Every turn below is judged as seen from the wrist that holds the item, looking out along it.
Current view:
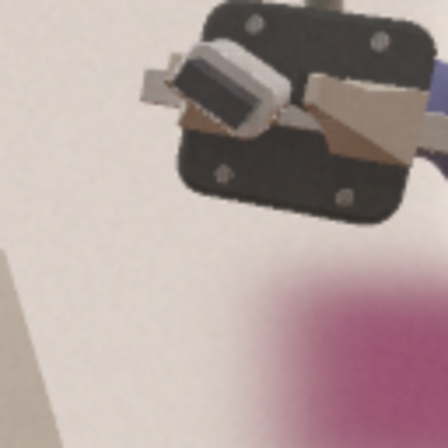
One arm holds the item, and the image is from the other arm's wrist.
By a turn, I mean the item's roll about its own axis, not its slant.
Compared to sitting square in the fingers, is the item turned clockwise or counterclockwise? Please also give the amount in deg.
Counterclockwise, 26°

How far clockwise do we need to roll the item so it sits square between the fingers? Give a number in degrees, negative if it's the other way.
26
